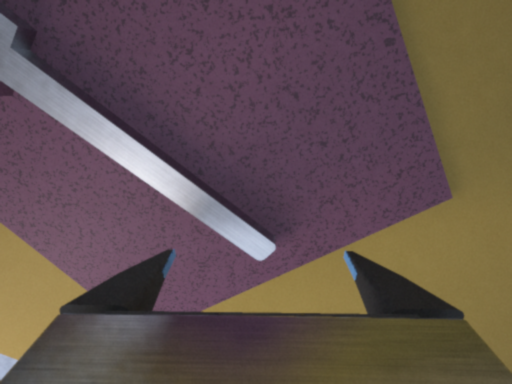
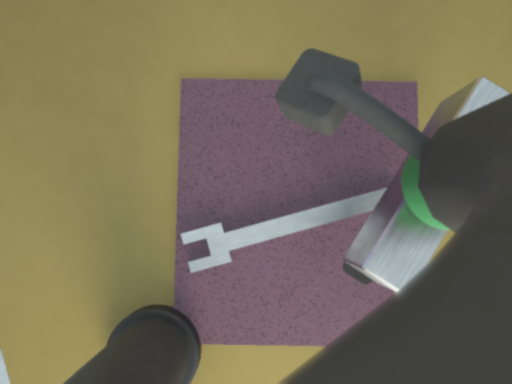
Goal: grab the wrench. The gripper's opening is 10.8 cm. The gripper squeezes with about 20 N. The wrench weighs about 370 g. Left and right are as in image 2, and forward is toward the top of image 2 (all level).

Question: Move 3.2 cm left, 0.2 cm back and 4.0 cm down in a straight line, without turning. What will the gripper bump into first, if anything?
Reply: The table
